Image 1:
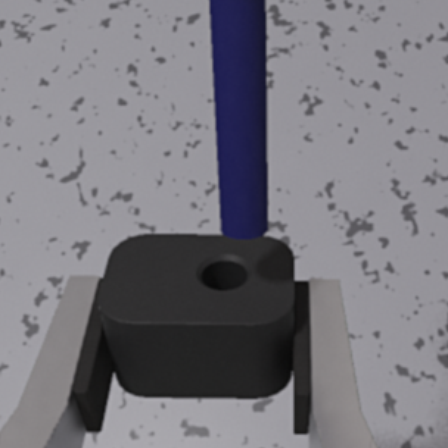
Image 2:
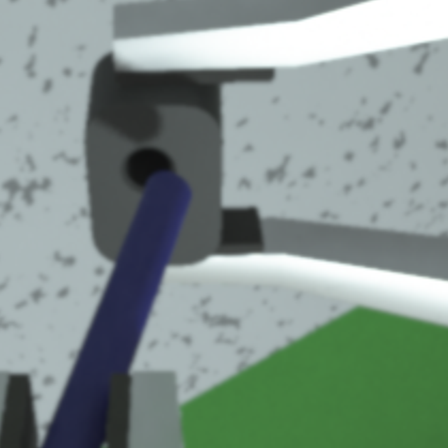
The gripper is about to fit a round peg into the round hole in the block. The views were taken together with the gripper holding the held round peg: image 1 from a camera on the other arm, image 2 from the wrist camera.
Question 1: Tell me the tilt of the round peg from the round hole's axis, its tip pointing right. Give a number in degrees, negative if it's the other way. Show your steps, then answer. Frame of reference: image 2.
Tip at [168, 191]
30 mm back along its center line: [116, 329]
If it were straight, that would be at [166, 331]
The difference has a component of 49.4 px left
At about 7.95 px/mm, that's 49.4 / 7.95 = 6.2 mm
Its tail end leans asin(6.2 / 30) = 12° that way, so its tip points right
So: +12

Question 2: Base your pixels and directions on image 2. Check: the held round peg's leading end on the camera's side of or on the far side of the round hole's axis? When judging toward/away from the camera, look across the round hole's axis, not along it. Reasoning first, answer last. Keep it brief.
Image 2: tip at [168, 191], round hole at [148, 170]
Image 1: tip at [244, 229], round hole at [224, 272]
Let g be the gap along the axis, d the offset away from image 2's camera, and s the offset to the right in image 2
s ≈ 3.1 mm
In image 2 it looks 2.8 mm out along the axis: 0.55 g + 0.84 d - 0.01 s = 2.8
In image 1 it looks 5.9 mm out along the axis: 0.76 g + 0.1 d - 0.64 s = 5.9
Solving: g = 10.9 mm, d = -3.7 mm
So: camera's side

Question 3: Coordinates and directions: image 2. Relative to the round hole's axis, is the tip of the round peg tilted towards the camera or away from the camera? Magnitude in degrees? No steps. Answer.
towards, 1°
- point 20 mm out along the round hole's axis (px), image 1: [216, 160]
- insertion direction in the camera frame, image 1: [-0.02, 0.69, 0.72]
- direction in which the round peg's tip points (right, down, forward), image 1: [-0.01, 0.83, 0.56]
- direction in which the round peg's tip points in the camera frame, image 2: [0.21, -0.73, 0.65]
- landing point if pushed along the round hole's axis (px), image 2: [169, 149]
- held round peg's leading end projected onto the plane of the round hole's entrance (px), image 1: [246, 286]
